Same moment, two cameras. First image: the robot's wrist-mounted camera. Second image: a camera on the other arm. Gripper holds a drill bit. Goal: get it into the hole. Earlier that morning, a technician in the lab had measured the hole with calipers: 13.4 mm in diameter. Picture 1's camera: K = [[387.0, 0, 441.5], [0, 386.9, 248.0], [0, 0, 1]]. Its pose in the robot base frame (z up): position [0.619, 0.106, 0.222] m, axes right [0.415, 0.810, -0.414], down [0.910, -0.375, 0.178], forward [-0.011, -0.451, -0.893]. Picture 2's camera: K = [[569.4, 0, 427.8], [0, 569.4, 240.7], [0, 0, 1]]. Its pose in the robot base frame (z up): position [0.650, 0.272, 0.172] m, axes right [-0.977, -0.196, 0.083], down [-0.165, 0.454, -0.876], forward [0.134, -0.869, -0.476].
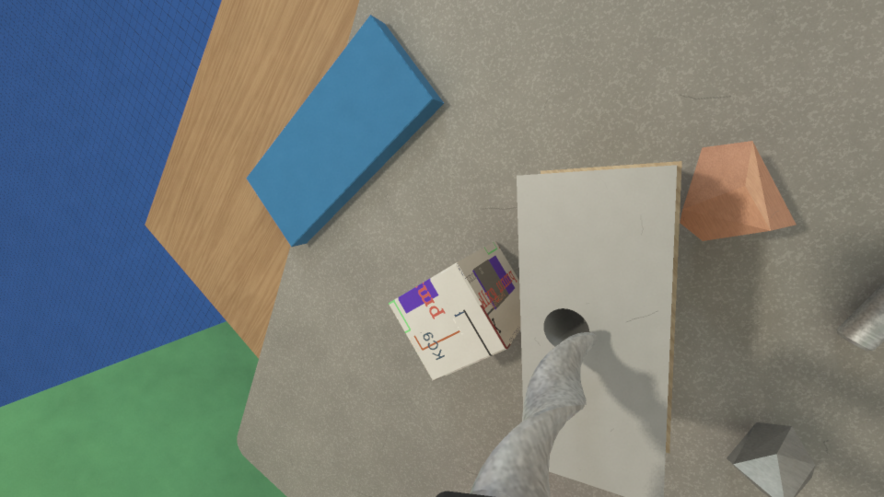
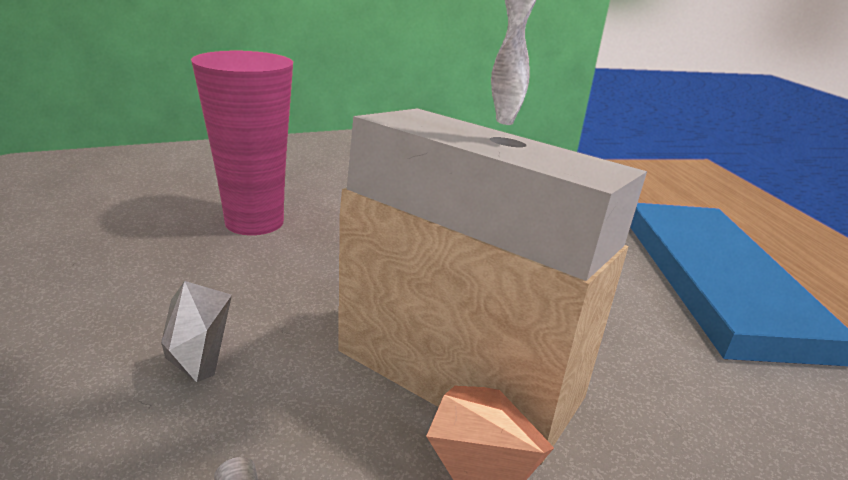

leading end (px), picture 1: [576, 345]
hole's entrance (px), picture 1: [565, 330]
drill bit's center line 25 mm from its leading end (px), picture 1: [555, 396]
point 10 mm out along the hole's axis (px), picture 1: [557, 343]
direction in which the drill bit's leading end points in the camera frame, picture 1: [0.48, -0.24, 0.85]
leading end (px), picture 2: [504, 121]
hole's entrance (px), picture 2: [508, 142]
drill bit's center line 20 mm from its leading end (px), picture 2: [512, 60]
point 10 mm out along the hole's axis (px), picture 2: [513, 114]
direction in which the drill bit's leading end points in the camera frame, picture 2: [-0.07, 0.92, 0.39]
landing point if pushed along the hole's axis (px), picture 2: [500, 143]
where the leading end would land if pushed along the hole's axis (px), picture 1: [582, 334]
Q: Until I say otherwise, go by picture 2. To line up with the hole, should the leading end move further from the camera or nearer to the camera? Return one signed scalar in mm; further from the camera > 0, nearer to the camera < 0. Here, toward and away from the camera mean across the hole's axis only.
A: 3.9
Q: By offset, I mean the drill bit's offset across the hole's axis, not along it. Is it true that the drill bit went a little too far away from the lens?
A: No
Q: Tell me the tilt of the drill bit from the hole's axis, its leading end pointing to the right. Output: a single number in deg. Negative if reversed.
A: 4.1
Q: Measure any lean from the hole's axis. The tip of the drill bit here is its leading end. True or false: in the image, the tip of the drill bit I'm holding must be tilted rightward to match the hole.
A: False
